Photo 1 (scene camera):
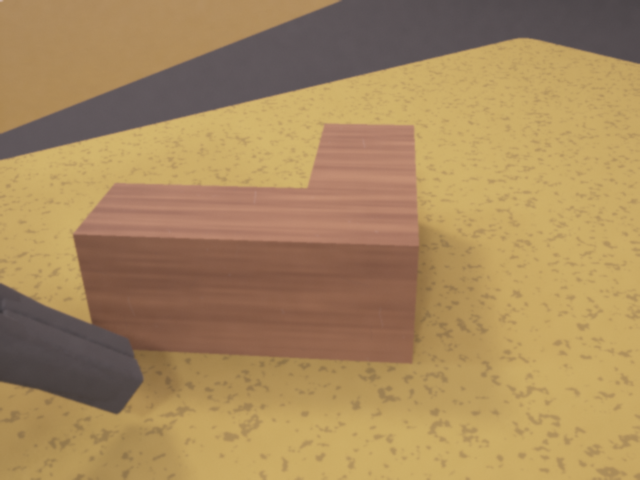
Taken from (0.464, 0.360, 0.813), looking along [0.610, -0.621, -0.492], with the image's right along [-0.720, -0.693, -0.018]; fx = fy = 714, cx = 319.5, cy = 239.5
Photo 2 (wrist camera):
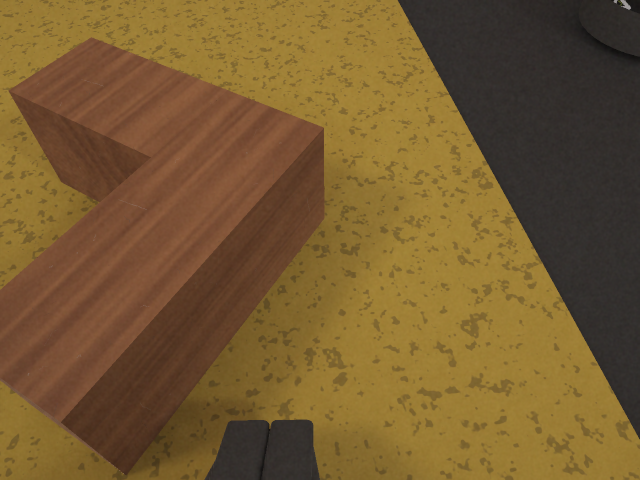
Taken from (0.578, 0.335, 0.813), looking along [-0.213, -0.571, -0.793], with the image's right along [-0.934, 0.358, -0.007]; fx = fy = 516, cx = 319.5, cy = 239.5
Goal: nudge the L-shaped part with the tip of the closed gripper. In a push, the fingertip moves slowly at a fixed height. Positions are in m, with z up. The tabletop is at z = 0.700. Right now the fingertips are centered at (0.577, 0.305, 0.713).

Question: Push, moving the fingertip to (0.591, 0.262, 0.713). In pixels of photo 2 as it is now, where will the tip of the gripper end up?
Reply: (154, 288)

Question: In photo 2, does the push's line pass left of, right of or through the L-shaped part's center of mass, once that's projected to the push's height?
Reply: Left of it

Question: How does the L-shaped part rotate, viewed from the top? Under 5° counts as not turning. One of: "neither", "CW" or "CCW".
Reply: CW

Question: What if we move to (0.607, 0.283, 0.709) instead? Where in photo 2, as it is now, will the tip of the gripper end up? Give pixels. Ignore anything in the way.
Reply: (103, 400)
